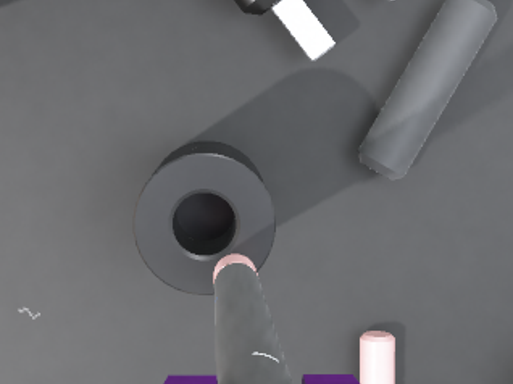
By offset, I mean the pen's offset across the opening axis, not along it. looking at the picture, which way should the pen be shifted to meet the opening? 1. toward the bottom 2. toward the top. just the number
2

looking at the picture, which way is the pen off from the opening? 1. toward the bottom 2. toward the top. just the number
1

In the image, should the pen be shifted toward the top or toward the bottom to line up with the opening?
Toward the top

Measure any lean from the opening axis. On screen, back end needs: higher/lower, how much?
Lower, 3°

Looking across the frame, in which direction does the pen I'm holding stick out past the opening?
To the right.

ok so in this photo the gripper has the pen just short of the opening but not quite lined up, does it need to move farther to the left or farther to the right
farther to the left

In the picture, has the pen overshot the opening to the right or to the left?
It has overshot to the right.
